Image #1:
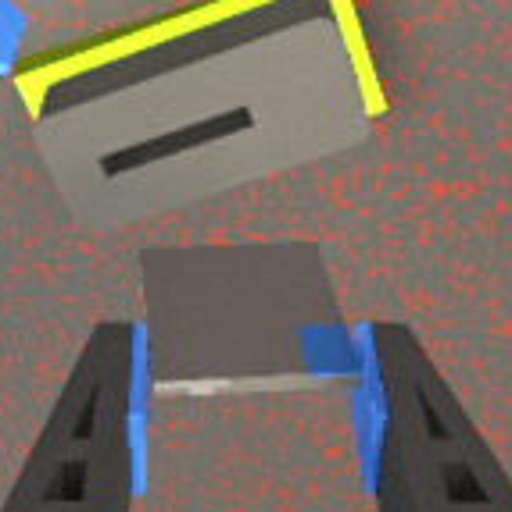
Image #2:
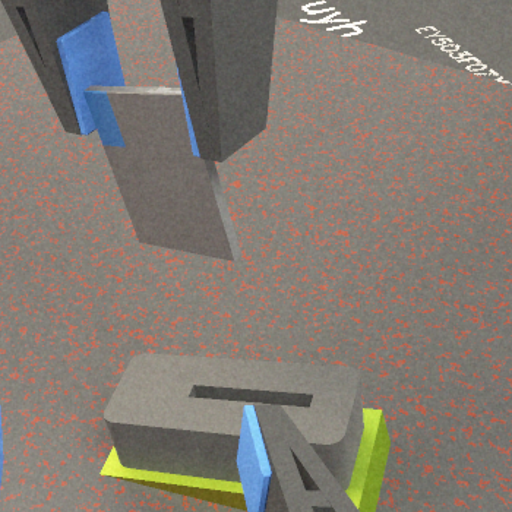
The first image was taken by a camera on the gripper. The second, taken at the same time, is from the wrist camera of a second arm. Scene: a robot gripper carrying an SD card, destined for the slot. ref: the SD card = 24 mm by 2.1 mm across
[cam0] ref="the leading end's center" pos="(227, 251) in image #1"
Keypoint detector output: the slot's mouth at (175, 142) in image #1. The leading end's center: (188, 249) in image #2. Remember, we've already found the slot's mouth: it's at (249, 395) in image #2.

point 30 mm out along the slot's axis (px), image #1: (170, 236)
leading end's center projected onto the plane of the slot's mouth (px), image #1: (224, 138)
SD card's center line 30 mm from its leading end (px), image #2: (138, 100)
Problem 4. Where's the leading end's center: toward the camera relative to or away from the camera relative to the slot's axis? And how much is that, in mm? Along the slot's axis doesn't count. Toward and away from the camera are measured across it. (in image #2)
away, 5.1 mm
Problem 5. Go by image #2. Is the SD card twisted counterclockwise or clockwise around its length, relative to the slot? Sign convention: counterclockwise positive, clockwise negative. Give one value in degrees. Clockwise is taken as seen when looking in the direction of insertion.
-22
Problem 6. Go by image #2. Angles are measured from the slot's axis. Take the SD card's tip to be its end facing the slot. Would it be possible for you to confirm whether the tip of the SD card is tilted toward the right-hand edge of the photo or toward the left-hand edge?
It is tilted toward the right-hand edge.
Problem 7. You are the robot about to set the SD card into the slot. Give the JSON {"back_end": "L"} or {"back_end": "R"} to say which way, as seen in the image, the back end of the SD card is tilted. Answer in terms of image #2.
{"back_end": "L"}
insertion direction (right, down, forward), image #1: [0.00, -0.56, 0.83]
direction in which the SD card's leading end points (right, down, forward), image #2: [0.35, 0.72, 0.60]
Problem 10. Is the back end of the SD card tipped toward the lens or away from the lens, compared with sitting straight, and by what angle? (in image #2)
Away from the lens, 2°
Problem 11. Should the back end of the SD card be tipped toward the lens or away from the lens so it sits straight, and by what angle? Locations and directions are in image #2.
Toward the lens, 2°
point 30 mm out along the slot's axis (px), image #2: (227, 278)
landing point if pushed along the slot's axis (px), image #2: (217, 385)
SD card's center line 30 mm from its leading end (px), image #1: (255, 375)
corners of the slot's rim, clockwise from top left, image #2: (193, 384), (313, 394), (309, 407), (188, 396)
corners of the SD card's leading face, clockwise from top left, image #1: (138, 247), (315, 241), (314, 254), (139, 261)
